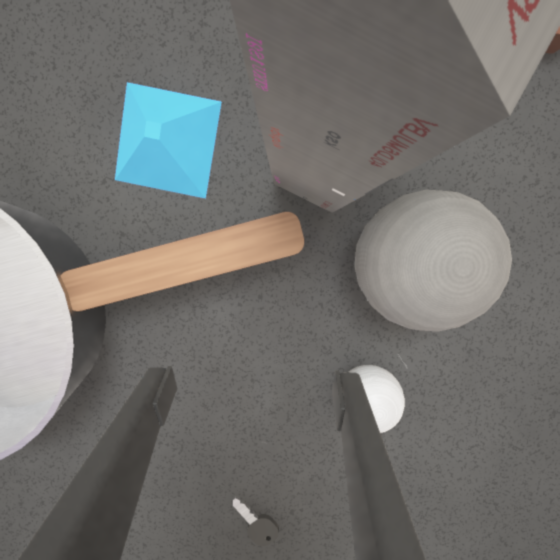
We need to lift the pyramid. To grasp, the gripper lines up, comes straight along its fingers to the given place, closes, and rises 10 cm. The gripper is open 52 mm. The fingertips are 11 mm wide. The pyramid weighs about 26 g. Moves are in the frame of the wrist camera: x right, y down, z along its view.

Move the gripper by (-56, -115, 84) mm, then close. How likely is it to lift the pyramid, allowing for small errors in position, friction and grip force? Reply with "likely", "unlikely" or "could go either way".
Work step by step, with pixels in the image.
Open fingertips: (127, 140) and (214, 141)
Their height above the table: 12 mm
Way in: a finger hits the pyramid at (129, 149).
Answer: unlikely
